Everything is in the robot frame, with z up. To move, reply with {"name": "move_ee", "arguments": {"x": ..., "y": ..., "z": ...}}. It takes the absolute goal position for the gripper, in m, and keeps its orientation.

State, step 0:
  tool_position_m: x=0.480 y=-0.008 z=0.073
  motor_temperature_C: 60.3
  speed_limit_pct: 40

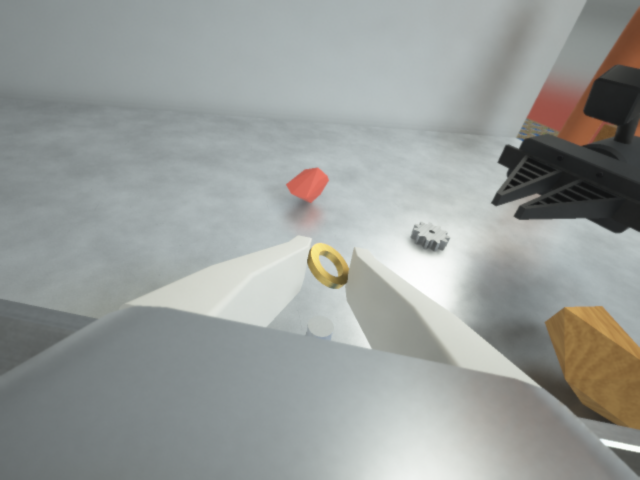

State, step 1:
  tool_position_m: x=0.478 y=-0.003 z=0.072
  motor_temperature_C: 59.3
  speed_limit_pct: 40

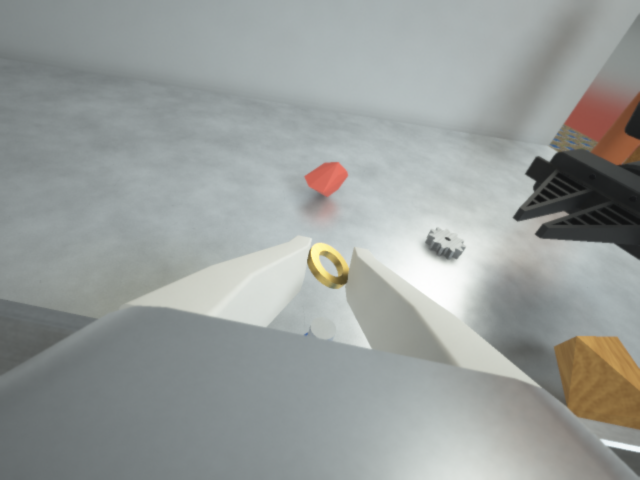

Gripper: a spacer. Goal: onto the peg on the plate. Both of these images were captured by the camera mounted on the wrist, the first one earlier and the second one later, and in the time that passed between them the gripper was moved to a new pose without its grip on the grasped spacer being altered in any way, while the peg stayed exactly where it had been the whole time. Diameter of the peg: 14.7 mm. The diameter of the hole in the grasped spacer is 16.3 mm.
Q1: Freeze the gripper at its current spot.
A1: {"name": "move_ee", "arguments": {"x": 0.478, "y": -0.003, "z": 0.072}}
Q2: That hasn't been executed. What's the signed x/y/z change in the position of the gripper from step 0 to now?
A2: x=-0.002 y=0.005 z=-0.001
